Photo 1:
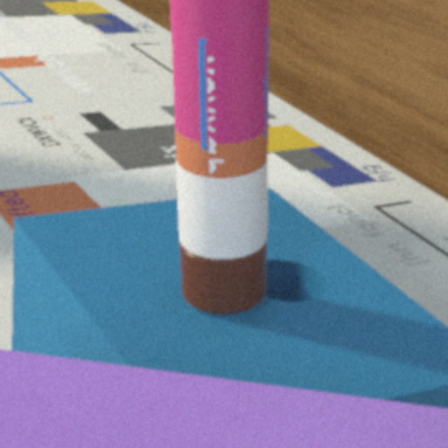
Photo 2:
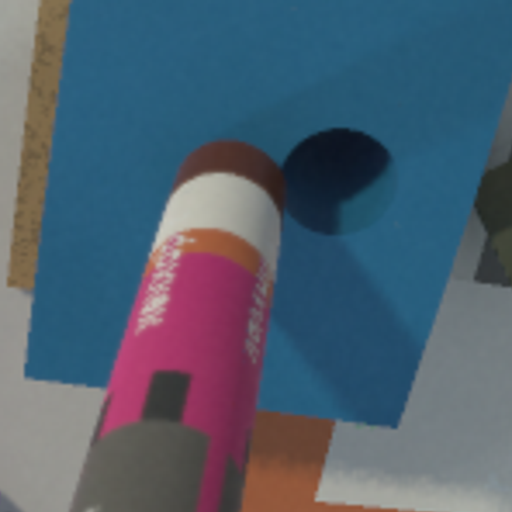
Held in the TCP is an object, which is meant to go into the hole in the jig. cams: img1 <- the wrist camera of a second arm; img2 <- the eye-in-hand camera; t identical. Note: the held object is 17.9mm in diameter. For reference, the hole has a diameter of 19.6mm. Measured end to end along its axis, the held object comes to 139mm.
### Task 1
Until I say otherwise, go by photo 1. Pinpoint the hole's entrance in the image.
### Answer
(284, 280)
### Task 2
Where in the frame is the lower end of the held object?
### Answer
(224, 293)
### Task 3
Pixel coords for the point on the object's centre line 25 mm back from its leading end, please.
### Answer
(222, 187)
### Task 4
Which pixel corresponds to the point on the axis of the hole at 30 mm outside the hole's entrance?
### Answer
(303, 152)
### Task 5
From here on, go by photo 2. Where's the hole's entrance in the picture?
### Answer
(338, 183)
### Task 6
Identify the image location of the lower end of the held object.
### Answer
(230, 188)
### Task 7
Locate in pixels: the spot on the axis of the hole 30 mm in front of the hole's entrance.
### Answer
(363, 274)
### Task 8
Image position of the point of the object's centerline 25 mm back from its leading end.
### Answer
(213, 261)
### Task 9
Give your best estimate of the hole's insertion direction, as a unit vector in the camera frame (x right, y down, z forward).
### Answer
[0.00, -0.65, 0.76]
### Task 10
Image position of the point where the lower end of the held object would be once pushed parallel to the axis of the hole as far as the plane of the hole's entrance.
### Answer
(230, 184)
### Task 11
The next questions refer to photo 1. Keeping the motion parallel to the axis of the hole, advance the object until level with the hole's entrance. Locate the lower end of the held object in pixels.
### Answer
(223, 298)
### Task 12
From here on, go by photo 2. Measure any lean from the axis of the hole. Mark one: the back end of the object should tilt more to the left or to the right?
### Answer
right
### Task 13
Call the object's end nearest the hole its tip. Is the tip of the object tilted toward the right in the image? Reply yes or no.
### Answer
yes
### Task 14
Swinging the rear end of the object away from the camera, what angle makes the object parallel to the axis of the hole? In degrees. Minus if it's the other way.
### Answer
2
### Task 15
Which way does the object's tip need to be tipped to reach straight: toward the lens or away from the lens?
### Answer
Toward the lens, by 2°.
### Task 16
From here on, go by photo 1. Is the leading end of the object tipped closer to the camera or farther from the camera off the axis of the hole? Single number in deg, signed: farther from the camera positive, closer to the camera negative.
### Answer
5
